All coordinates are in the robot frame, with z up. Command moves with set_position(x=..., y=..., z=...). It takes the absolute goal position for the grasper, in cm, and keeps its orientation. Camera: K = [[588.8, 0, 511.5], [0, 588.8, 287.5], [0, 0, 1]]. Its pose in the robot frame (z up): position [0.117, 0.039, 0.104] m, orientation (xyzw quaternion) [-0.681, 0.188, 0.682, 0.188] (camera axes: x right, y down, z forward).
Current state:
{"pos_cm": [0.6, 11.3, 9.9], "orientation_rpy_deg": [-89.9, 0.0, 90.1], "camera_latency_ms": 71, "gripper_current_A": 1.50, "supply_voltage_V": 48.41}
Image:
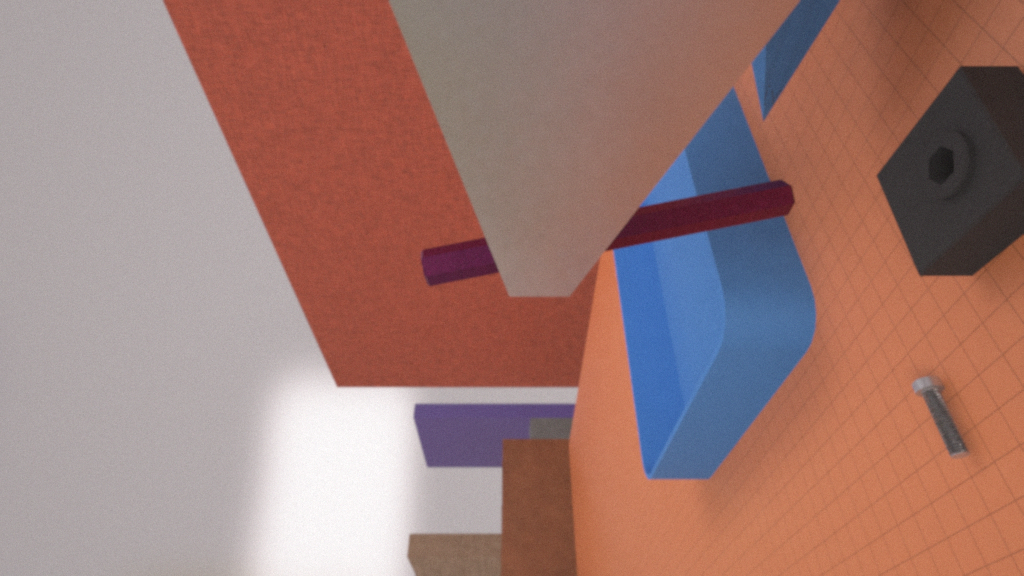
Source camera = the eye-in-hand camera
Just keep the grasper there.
set_position(x=0.6, y=11.3, z=9.9)
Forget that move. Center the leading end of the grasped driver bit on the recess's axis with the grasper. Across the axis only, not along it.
set_position(x=1.5, y=11.4, z=9.9)
